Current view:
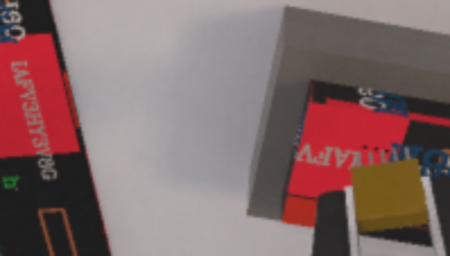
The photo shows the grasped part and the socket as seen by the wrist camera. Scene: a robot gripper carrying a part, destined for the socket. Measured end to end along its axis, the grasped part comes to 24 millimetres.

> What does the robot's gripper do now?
Turn the part 20.9° clockwise, as seen from its rear end. Shift the part 1 mm right and 10 mm away from the camera. Then slide it straight in.
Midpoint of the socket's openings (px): (386, 151)
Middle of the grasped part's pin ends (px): (382, 151)
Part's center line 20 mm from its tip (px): (390, 209)
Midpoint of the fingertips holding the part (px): (388, 195)
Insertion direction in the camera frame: [0.04, -0.52, 0.85]
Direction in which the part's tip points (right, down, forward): [0.04, -0.52, 0.85]
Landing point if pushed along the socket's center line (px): (377, 117)
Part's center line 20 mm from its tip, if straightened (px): (390, 209)
